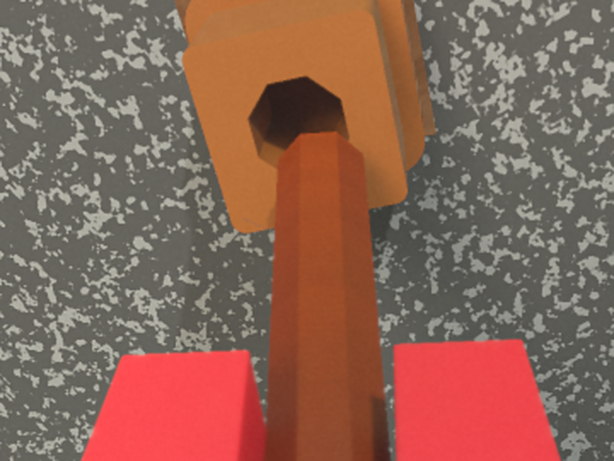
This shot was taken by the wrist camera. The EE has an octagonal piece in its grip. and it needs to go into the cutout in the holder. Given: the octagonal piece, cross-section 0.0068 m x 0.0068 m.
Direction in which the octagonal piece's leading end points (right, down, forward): [-0.06, -0.70, 0.71]
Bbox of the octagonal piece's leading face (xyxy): [278, 132, 365, 212]
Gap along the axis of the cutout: 3.9 mm
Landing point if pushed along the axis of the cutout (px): (324, 157)
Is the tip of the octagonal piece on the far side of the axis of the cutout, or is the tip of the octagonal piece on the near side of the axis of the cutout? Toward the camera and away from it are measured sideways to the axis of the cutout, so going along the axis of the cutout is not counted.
Far side
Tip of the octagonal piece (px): (322, 173)
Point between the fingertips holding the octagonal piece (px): (331, 421)
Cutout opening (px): (299, 128)
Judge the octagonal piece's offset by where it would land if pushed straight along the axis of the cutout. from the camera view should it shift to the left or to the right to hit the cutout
to the left
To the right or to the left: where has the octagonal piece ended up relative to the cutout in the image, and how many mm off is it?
To the right, 2.5 mm
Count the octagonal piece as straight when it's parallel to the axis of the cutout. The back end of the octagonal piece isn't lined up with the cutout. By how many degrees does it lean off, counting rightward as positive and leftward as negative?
+5°
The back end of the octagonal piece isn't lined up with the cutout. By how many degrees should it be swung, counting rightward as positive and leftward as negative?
-5°
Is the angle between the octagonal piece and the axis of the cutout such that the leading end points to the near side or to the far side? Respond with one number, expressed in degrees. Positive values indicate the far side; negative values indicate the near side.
-8
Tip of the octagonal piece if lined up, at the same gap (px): (295, 143)
